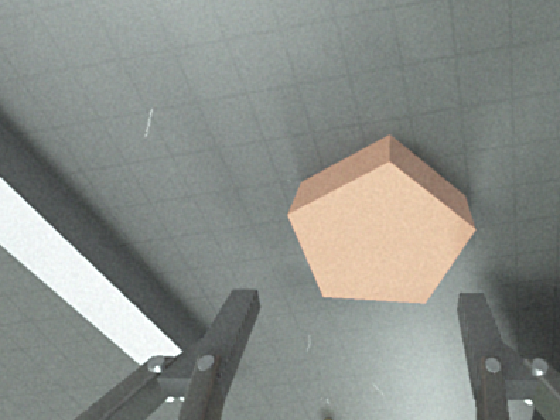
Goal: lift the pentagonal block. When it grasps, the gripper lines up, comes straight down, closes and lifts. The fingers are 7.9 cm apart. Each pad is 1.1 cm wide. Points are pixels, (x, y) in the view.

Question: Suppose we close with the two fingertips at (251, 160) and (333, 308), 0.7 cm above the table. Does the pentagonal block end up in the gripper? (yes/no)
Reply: no
